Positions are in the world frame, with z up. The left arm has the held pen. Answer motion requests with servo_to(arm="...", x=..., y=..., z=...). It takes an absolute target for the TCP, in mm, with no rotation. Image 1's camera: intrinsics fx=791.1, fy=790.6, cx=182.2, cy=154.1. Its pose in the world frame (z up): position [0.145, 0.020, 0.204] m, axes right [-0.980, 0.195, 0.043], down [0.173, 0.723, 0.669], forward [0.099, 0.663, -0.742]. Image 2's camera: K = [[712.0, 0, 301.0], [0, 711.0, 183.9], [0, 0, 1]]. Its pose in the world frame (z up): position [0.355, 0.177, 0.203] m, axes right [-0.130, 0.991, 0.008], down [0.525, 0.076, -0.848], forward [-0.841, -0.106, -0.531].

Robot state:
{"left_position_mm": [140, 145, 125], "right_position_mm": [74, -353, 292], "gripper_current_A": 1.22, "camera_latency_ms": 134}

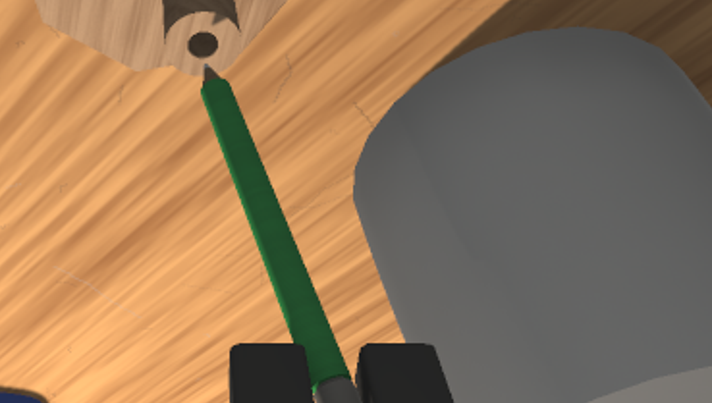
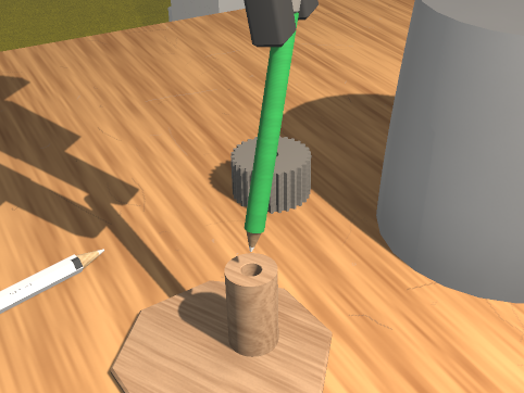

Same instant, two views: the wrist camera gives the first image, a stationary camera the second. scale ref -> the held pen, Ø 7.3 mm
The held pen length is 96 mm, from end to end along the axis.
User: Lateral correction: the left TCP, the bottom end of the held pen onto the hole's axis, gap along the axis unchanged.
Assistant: servo_to(arm="left", x=140, y=145, z=125)
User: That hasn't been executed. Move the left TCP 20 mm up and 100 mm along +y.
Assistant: servo_to(arm="left", x=140, y=245, z=145)
